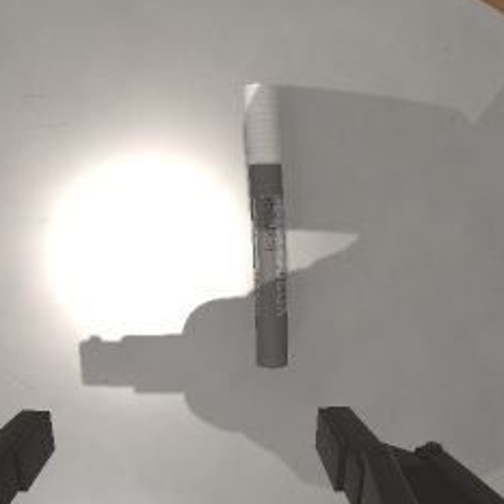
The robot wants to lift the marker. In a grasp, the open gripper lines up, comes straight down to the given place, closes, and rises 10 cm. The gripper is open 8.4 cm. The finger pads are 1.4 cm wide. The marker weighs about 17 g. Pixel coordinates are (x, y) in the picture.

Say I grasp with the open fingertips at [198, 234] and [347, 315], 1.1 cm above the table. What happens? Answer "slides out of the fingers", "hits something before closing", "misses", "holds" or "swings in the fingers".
slides out of the fingers
